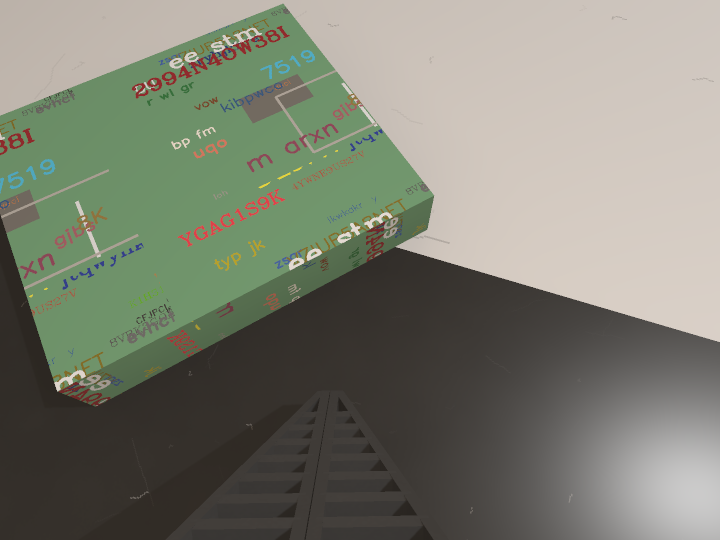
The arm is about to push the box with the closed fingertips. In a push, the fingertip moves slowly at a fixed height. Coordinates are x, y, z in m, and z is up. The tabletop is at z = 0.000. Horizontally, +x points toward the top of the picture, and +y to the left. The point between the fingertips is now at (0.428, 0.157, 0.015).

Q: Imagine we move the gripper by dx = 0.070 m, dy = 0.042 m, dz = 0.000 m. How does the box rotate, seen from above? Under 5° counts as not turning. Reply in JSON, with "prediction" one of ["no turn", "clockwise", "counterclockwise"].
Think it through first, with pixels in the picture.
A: The push goes from (331, 405) to (210, 191).
In the picture, it goes mostly up.
The center of mass is at (201, 178). Projected to the push's height, it's at (198, 170).
The push's line passes through the center of mass.
Pushing up, through the center of mass, slides it with almost no turn.
Answer: {"prediction": "no turn"}

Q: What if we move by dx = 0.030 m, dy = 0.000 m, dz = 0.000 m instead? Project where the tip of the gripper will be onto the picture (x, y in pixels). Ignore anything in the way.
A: (333, 303)

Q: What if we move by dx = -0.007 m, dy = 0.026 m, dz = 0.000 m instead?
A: (231, 433)
